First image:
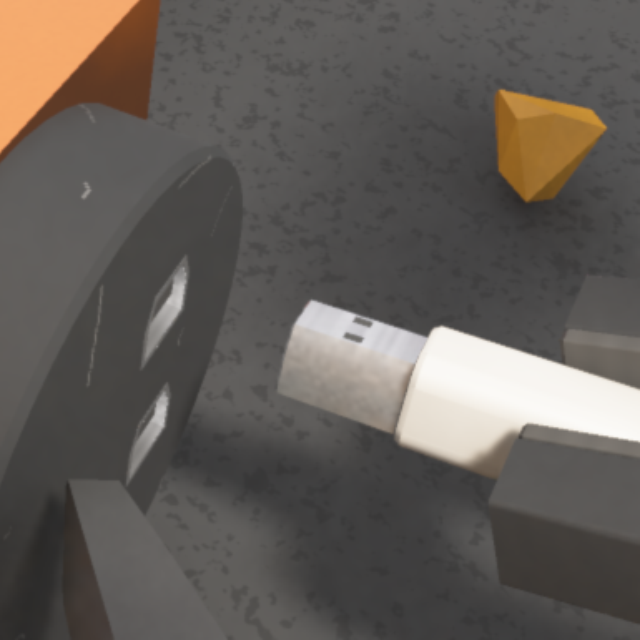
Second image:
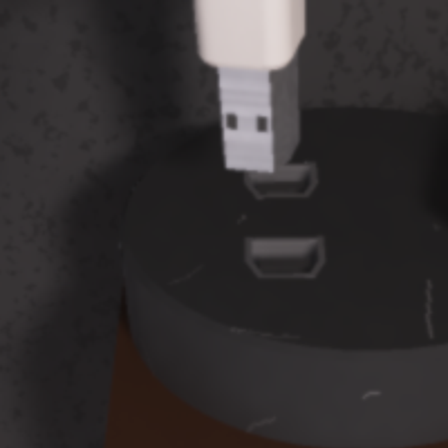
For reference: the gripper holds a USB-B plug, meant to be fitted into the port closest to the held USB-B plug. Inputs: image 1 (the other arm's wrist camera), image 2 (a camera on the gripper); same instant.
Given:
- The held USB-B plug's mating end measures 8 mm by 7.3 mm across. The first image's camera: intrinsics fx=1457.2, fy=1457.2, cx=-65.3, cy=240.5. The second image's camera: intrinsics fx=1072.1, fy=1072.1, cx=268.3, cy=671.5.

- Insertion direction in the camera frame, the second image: [0.00, 0.62, 0.78]
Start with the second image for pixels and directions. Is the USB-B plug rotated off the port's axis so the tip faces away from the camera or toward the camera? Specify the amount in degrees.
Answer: Away, 3 degrees
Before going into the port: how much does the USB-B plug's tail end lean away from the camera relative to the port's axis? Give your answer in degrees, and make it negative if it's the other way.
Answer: -3
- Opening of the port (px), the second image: (285, 257)
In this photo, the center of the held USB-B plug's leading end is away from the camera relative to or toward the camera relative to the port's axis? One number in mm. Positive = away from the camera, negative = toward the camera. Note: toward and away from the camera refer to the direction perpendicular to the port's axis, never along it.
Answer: 0.9
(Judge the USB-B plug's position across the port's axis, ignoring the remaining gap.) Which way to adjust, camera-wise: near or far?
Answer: Near.
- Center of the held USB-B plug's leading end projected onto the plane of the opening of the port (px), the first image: (179, 295)
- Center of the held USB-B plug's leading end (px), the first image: (293, 342)
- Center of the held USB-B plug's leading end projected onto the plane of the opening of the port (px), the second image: (259, 253)
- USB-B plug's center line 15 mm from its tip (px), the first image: (446, 394)
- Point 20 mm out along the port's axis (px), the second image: (287, 90)
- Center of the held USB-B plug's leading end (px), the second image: (258, 155)
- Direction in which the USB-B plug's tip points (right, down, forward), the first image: [-0.87, -0.30, 0.40]
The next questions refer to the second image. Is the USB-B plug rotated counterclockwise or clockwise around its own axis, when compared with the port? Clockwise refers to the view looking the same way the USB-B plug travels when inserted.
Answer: Clockwise
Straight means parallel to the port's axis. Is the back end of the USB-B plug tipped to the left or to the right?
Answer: left
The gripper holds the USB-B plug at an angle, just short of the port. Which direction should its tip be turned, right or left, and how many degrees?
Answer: Left, 3 degrees
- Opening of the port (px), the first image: (166, 308)
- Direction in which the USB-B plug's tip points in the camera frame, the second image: [0.05, 0.58, 0.81]
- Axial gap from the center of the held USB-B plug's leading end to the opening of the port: 12.4 mm
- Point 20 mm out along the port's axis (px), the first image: (357, 388)
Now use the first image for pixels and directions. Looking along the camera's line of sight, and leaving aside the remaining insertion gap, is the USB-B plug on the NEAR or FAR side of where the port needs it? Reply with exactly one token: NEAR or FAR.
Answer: FAR
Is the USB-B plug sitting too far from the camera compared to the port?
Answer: Yes
